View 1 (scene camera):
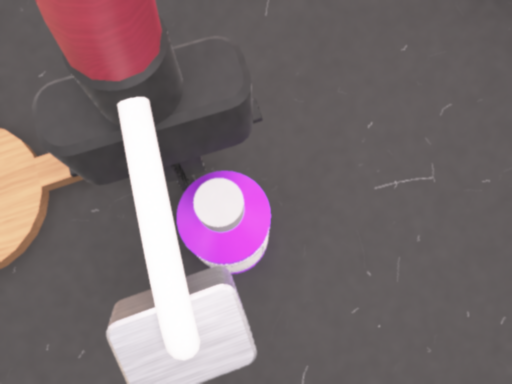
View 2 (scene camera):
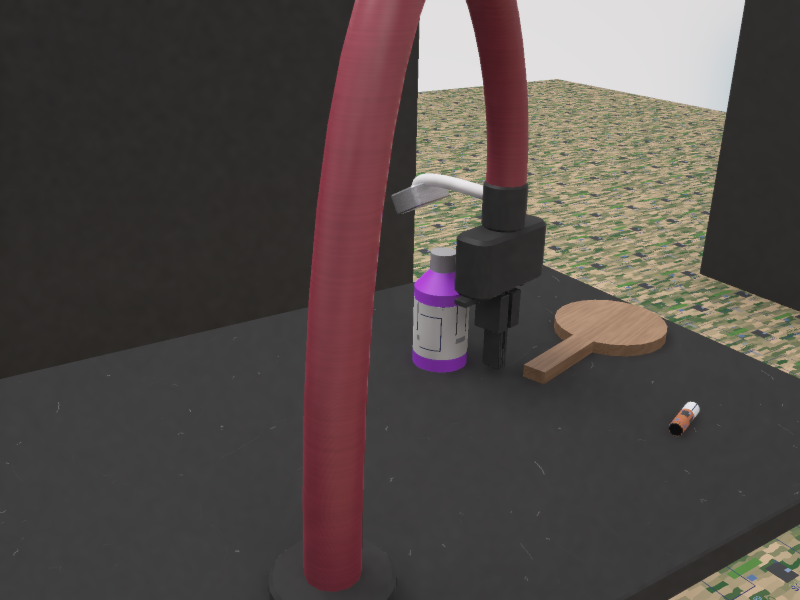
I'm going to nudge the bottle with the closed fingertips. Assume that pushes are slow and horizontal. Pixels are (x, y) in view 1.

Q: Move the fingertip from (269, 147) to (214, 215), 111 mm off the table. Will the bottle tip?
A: Yes

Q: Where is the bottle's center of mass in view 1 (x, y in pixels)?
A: (227, 225)
